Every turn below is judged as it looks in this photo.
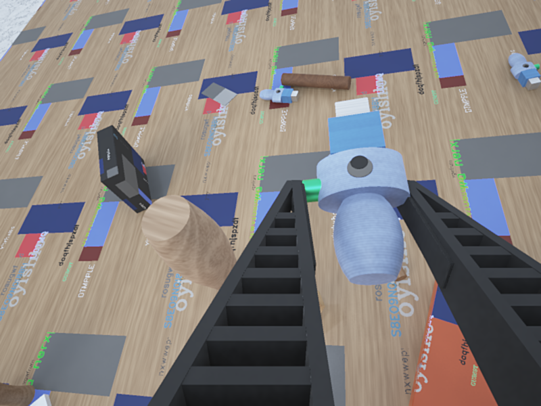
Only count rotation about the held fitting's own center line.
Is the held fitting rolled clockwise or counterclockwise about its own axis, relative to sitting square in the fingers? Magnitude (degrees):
Counterclockwise, 14 degrees
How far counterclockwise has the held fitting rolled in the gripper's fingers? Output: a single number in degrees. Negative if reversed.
14
